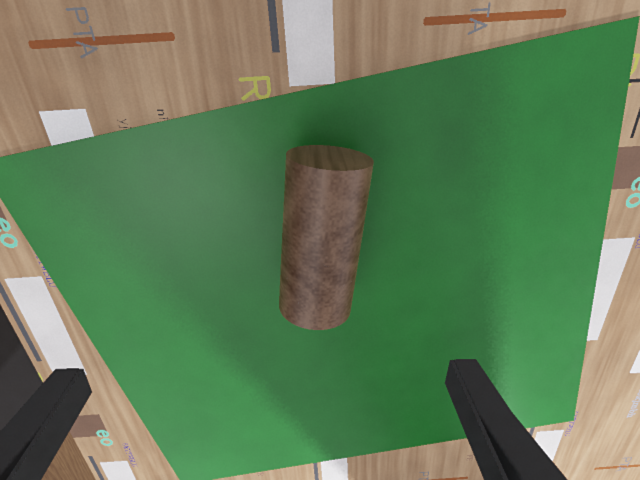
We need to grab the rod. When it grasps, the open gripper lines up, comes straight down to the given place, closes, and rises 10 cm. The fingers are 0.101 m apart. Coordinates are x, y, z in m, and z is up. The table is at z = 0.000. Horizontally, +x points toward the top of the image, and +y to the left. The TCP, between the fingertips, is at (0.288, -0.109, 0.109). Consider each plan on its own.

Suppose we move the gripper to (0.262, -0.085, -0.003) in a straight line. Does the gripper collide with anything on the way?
Yes.

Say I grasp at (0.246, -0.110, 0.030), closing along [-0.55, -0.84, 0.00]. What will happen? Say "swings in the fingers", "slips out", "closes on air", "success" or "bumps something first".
slips out

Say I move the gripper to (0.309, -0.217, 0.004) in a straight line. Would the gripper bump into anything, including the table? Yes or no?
Yes

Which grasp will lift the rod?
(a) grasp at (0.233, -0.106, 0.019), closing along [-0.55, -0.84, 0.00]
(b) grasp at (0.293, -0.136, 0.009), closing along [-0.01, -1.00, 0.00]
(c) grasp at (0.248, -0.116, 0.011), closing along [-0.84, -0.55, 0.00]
(b)

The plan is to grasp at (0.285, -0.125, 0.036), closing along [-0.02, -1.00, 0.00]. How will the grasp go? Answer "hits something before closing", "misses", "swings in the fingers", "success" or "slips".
slips

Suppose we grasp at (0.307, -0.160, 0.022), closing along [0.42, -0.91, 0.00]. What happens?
A finger hits the rod on the way in.
